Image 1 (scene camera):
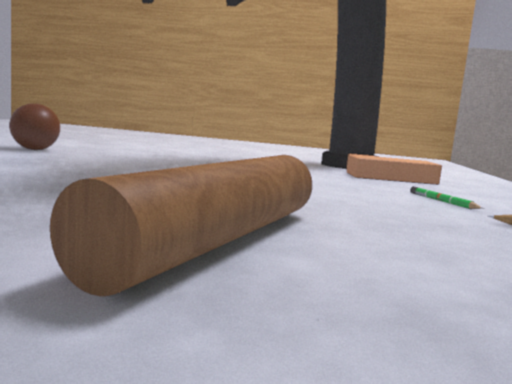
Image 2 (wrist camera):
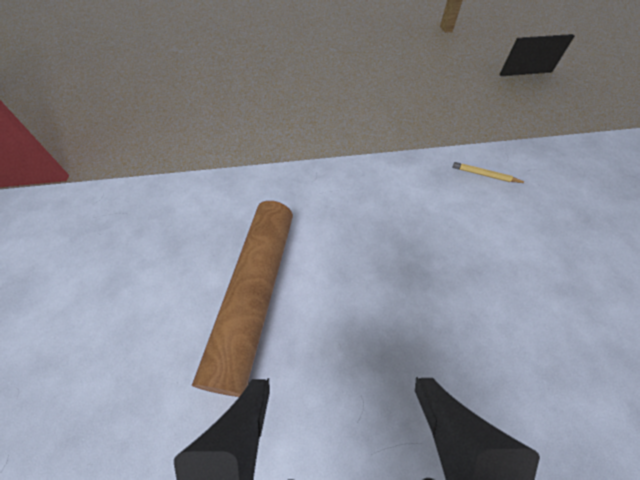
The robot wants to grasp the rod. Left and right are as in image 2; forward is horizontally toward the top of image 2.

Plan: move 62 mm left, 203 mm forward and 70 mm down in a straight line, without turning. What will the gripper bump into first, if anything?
Nothing
